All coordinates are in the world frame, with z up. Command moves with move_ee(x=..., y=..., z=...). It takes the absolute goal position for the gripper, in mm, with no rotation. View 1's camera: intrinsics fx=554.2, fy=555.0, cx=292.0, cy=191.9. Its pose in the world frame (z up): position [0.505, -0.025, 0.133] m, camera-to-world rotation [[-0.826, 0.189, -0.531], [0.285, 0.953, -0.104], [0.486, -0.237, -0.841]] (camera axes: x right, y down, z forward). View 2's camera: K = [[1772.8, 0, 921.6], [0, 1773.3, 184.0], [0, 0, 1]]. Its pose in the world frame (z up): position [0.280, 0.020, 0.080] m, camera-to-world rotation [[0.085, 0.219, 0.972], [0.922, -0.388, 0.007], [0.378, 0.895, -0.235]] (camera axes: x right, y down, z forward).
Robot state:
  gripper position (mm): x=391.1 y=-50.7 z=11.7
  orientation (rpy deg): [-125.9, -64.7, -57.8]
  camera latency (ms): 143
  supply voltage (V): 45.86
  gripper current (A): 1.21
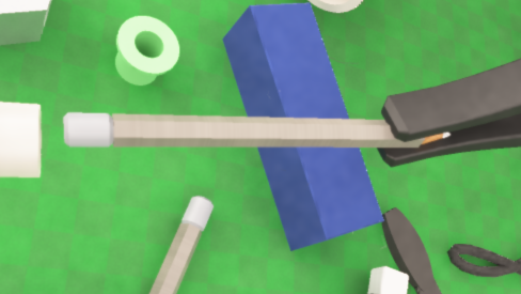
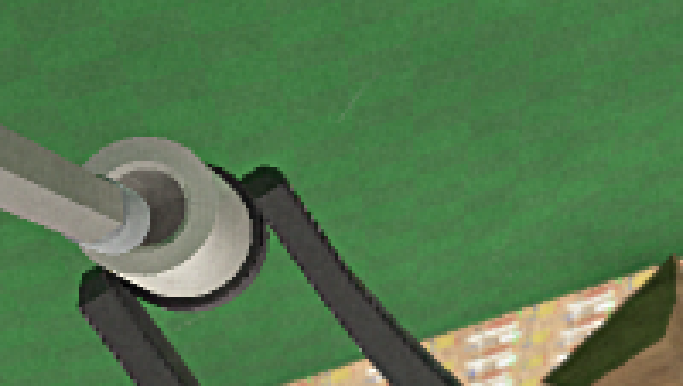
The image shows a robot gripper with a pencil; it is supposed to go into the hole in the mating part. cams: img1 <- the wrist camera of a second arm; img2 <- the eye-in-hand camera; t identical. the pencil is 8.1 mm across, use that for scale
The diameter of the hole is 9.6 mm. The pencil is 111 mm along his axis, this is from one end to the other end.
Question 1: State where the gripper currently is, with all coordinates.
x=391.1 y=-50.7 z=11.7
